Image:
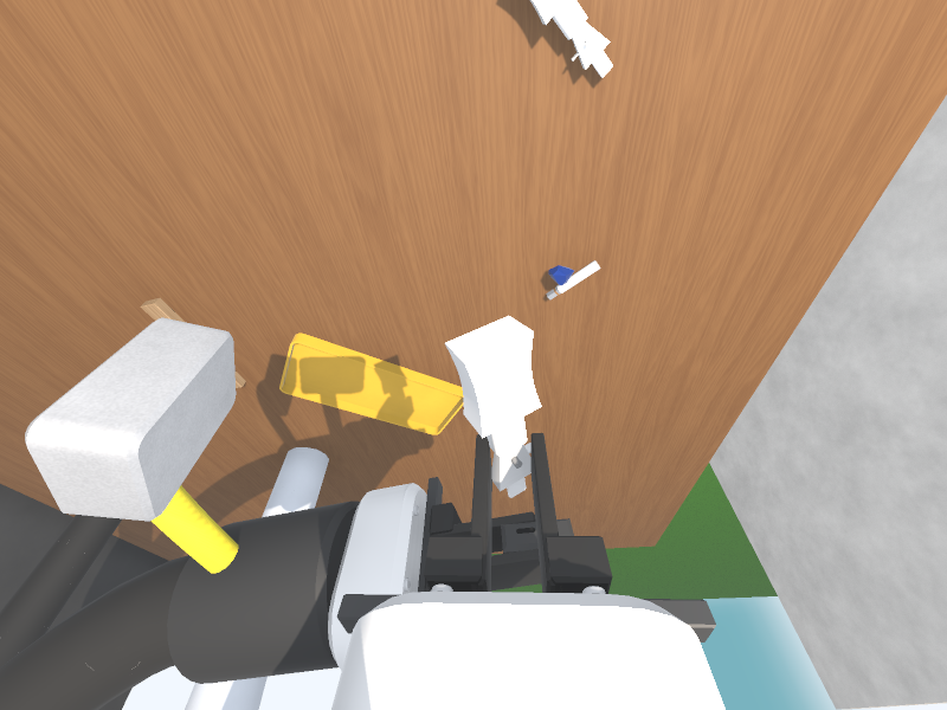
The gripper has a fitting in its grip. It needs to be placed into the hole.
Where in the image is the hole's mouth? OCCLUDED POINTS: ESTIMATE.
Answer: x=525, y=530
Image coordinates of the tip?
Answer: x=517, y=492
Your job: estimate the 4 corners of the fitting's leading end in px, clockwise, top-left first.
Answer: x=508, y=495, x=524, y=485, x=526, y=489, x=510, y=498
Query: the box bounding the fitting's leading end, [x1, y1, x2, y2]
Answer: [508, 485, 526, 498]
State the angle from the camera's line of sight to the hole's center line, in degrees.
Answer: 30
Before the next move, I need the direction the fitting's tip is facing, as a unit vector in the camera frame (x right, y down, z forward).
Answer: [0.18, 0.82, 0.55]
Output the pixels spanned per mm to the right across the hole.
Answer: 2.2
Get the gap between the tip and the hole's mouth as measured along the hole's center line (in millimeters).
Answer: 28
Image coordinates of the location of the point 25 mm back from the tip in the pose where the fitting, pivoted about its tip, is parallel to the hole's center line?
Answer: x=512, y=450
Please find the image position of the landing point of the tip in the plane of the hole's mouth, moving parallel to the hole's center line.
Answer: x=521, y=530
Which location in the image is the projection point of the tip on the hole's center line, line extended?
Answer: x=522, y=492
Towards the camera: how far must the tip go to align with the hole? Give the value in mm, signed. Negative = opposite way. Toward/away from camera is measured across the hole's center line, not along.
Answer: 0
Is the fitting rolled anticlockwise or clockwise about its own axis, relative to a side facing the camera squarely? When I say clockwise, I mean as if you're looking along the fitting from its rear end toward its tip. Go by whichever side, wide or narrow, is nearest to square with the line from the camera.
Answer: anticlockwise
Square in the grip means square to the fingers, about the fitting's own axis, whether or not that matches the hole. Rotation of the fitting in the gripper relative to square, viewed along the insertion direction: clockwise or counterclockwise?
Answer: Counterclockwise
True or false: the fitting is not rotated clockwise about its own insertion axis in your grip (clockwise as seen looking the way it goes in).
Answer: True
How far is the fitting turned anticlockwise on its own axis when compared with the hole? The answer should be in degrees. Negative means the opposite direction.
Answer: 27
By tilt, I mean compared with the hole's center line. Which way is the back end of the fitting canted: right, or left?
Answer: It's canted left.
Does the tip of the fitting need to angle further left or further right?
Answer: Further left
